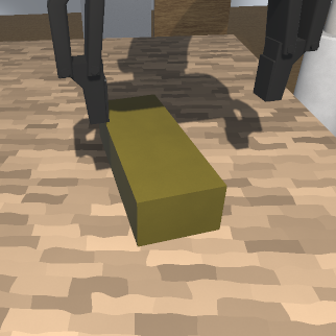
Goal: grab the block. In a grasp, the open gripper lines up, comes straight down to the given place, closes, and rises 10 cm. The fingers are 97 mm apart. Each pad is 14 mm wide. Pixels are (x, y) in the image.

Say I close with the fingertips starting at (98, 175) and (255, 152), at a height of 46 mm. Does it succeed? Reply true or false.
false
